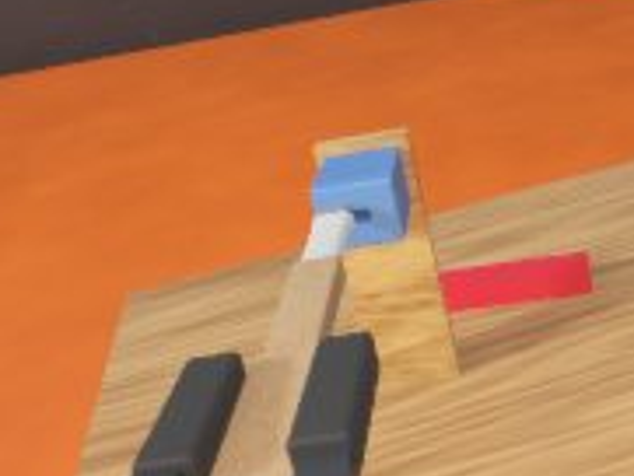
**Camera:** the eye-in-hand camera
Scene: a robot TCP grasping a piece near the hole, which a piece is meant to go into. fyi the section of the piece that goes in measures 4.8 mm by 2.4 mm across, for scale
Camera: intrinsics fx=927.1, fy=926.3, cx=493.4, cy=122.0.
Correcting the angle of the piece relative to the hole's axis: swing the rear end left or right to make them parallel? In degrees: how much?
Left, 1 degree
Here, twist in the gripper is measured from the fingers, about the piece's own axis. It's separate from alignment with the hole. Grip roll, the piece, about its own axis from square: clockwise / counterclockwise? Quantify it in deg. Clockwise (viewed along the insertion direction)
Unclear from this view: probably between 12 degrees clockwise and 27 degrees counterclockwise. I'd look again from closer, or from another side.
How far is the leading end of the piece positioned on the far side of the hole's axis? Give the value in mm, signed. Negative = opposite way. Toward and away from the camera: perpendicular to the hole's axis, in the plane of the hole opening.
-1
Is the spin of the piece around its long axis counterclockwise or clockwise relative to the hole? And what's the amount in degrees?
Hard to tell from this view: somewhere between 25 degrees clockwise and 13 degrees counterclockwise. A closer look or another angle would help.
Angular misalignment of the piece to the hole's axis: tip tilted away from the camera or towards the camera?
Towards
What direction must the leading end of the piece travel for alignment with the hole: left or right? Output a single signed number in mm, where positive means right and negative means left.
+4
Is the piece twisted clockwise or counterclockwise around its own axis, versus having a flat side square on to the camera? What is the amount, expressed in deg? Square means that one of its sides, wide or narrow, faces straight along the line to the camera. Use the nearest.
Hard to tell from this view: somewhere between 19 degrees counterclockwise and 57 degrees counterclockwise. I'd look again from closer, or from another side.
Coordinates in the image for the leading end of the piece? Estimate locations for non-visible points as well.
(338, 206)
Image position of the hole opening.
(357, 216)
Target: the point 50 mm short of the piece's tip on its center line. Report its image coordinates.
(292, 362)
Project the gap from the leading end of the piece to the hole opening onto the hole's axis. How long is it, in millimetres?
0 mm
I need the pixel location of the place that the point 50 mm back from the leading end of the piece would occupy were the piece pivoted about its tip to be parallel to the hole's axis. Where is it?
(288, 347)
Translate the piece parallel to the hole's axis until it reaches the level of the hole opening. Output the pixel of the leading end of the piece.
(339, 205)
